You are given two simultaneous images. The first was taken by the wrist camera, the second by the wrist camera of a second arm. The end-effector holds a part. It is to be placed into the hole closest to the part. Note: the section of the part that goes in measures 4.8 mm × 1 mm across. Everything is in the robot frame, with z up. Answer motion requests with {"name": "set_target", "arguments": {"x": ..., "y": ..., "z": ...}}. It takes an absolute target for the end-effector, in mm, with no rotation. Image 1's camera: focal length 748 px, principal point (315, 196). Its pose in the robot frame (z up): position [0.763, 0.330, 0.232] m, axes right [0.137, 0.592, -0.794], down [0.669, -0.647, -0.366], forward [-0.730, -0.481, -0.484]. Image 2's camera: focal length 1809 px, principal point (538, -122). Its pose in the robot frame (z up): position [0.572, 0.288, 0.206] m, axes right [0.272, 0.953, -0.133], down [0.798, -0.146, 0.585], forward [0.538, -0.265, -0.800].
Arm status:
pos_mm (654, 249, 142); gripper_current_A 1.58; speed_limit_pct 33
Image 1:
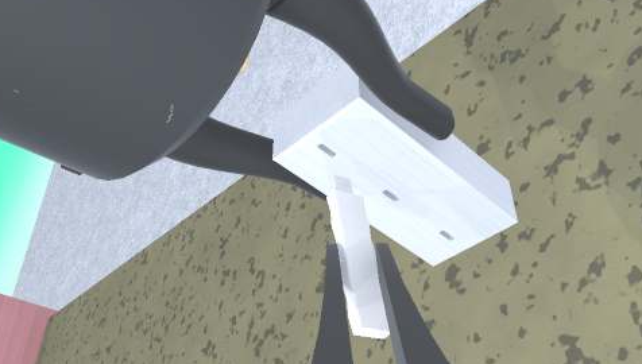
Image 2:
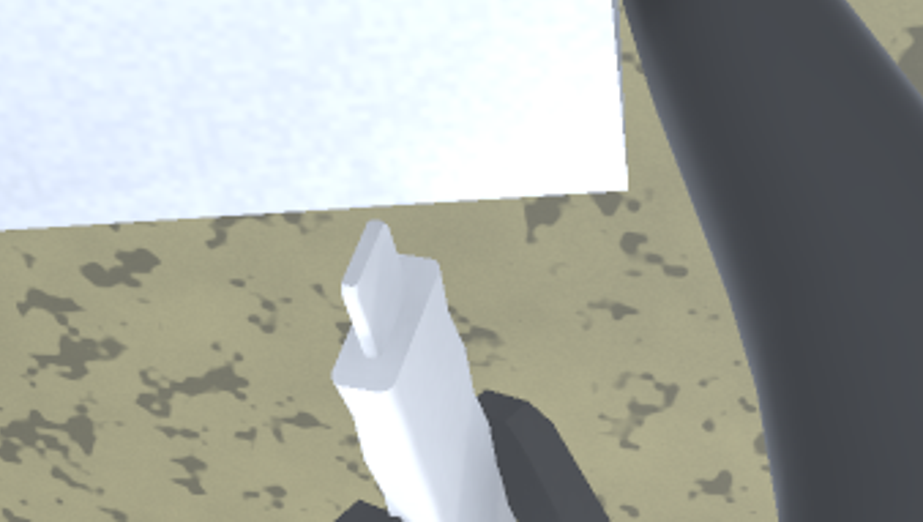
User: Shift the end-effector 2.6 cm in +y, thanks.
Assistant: {"name": "set_target", "arguments": {"x": 654, "y": 275, "z": 142}}

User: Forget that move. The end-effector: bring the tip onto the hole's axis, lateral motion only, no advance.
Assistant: {"name": "set_target", "arguments": {"x": 653, "y": 246, "z": 144}}
